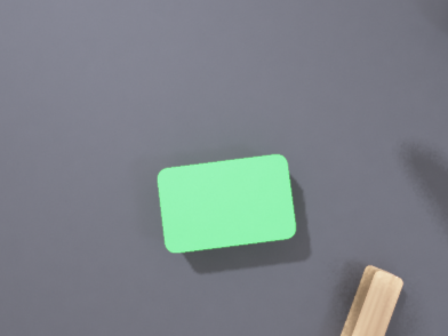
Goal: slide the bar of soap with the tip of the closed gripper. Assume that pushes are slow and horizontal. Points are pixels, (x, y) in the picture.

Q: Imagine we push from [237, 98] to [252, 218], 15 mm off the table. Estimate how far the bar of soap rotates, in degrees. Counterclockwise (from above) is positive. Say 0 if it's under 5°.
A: -36
